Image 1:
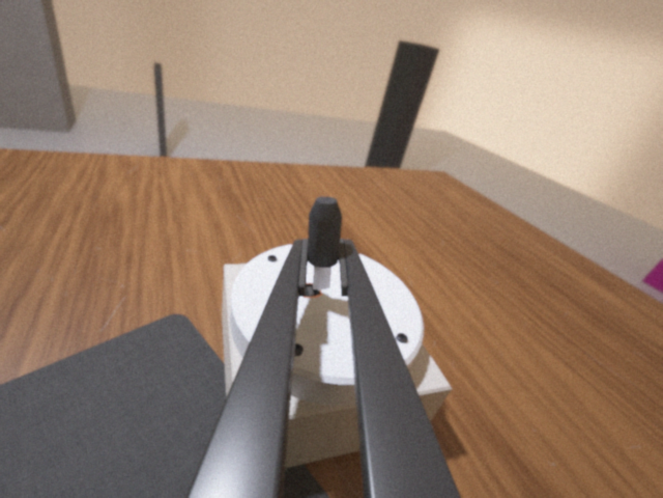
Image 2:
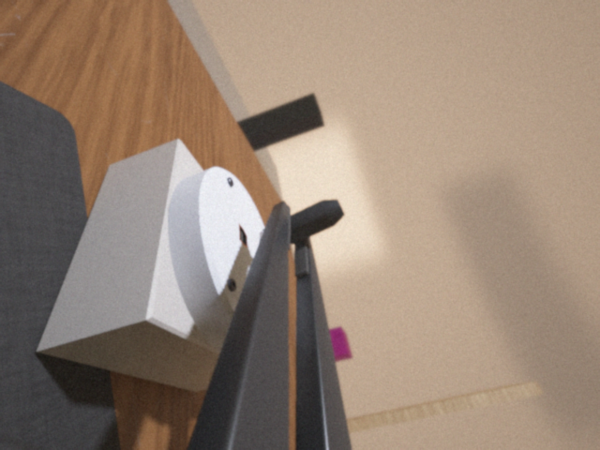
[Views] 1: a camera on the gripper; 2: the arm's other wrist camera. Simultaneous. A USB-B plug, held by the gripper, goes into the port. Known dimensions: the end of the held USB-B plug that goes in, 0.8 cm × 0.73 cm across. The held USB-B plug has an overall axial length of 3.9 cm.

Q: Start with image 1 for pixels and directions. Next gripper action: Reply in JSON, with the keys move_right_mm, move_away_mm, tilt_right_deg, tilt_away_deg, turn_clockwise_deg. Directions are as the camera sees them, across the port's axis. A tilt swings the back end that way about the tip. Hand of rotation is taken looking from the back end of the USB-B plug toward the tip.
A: {"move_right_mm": -3.9, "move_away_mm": 5.1, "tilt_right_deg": 8, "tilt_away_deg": 0, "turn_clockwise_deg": -16}
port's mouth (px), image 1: (310, 289)
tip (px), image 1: (321, 284)
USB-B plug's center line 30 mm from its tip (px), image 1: (325, 221)
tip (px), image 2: (262, 243)
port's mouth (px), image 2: (243, 236)
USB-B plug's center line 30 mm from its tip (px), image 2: (322, 215)
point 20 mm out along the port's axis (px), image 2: (283, 223)
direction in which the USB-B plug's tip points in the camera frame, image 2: [-0.88, 0.42, 0.21]
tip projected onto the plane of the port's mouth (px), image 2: (245, 249)
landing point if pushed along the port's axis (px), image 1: (317, 299)

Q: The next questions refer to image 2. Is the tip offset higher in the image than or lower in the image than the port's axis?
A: lower

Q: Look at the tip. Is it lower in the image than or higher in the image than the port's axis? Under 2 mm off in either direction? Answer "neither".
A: lower

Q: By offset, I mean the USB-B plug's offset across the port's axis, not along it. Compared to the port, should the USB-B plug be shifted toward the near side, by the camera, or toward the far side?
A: Toward the far side, 3 mm.
